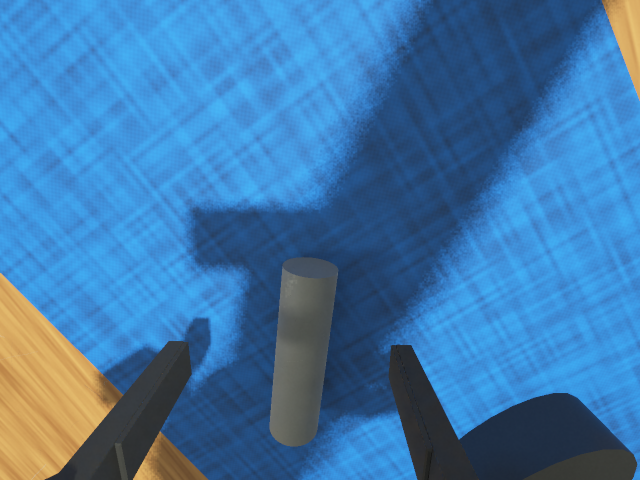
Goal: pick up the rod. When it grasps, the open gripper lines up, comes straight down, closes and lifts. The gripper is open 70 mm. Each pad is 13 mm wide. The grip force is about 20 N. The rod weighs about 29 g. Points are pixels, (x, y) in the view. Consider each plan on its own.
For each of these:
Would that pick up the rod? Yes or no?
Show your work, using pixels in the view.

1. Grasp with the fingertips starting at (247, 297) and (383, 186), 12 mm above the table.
Way in: clear.
The fingers overlap it by 10 mm from their tips.
They only catch its edge, so the first finger pushes it aside.
Answer: No

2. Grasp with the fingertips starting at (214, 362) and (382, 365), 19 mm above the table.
Way in: clear.
The fingers overlap it by 4 mm from their tips.
They meet a corner or a slope.
That's too steep for friction to hold.
Answer: No

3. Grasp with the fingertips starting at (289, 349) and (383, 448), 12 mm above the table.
Way in: a finger hits the rod at (298, 355).
Answer: No

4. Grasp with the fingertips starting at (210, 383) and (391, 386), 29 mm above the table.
Way in: clear.
Between the pads: nothing. They close 7 mm short of it.
Answer: No

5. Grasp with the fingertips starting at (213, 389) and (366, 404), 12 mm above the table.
Way in: clear.
The fingers overlap it by 11 mm from their tips.
Width at the pads: 22 mm
Once gripped, the pads press on it about 5° from head-on.
Weight: about 29 g
Center of mass: (301, 352), 24 mm horizontally from the middle of where it's gripped
The pads can hold that.
Answer: Yes

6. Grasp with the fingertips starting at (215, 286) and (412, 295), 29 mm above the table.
Way in: clear.
Between the pads: nothing. They close 6 mm short of it.
Answer: No
